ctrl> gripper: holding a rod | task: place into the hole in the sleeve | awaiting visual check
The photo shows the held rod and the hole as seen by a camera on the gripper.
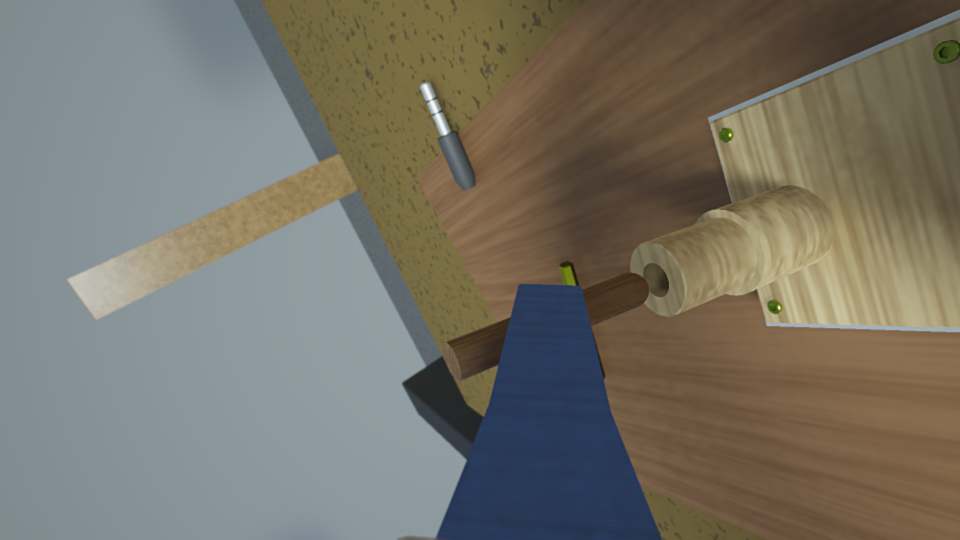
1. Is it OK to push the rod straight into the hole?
Yes. It's lined up and straight, so push it straight in.
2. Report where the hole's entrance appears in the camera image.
[655, 280]
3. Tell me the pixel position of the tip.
[643, 285]
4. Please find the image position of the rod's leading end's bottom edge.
[647, 292]
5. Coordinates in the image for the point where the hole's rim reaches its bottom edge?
[663, 296]
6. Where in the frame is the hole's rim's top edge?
[648, 263]
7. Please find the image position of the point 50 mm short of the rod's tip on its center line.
[456, 359]
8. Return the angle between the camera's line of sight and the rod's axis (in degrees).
53 degrees
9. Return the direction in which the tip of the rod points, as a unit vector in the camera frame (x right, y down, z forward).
[0.88, -0.30, 0.38]
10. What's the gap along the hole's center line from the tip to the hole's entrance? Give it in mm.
3.9 mm
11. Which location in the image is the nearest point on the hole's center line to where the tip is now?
[643, 284]
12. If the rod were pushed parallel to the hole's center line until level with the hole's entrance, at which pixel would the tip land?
[656, 280]
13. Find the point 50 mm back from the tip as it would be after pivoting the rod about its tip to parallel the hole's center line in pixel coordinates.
[456, 358]
